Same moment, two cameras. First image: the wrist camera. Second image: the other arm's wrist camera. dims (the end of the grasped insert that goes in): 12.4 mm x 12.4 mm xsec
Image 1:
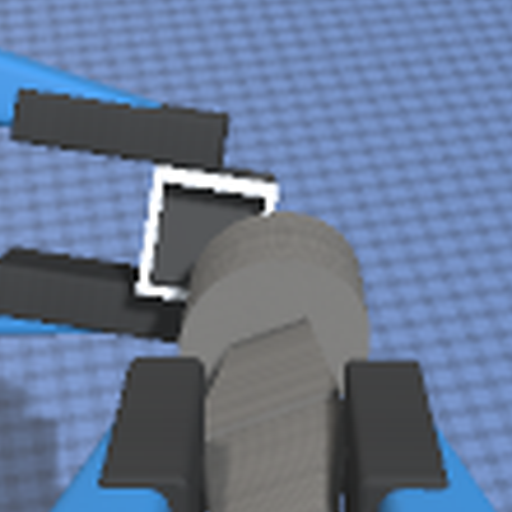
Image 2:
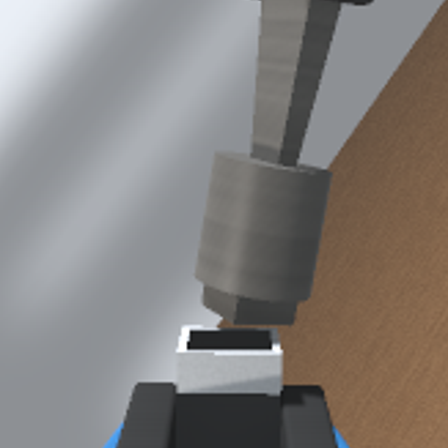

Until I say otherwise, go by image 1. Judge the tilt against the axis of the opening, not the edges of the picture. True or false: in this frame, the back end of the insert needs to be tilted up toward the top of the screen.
True
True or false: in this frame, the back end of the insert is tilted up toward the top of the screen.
False
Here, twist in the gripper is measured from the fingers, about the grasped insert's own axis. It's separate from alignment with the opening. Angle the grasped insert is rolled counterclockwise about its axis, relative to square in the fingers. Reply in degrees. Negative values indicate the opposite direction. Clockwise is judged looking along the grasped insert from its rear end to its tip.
20
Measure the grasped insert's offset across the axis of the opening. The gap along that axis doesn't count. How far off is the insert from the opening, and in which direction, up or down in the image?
4.5 mm down
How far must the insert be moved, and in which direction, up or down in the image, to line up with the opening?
4.5 mm up
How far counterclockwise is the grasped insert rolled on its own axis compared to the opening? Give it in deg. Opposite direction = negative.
29
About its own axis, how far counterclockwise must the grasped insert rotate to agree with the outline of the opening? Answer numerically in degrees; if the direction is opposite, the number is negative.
-29
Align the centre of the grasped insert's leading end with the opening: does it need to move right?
No
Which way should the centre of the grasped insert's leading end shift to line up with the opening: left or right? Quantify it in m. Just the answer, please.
Left, 0.0093 m
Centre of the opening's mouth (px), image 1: (207, 240)
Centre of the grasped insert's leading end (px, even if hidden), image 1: (275, 275)
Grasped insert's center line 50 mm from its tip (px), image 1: (274, 413)
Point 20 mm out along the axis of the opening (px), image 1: (204, 261)
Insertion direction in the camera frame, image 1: [-0.04, -0.01, 1.00]
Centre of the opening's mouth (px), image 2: (229, 339)
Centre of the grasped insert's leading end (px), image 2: (246, 315)
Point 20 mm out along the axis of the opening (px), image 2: (231, 223)
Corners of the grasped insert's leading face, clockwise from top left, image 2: (203, 305), (258, 307), (291, 325), (233, 324)
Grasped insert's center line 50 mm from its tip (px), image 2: (293, 39)
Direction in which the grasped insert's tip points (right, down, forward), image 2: [-0.16, 0.98, 0.12]
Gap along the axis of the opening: 0.0019 m
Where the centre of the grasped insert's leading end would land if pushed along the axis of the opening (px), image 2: (246, 325)
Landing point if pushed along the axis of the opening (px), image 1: (274, 273)
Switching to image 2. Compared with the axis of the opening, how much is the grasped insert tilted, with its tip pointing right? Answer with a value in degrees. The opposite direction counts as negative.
-8
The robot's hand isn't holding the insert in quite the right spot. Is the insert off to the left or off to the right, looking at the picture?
It's off to the right.
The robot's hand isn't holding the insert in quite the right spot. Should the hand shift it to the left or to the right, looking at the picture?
It should shift it to the left.
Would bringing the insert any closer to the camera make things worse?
No
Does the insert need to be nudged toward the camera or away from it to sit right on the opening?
Toward it
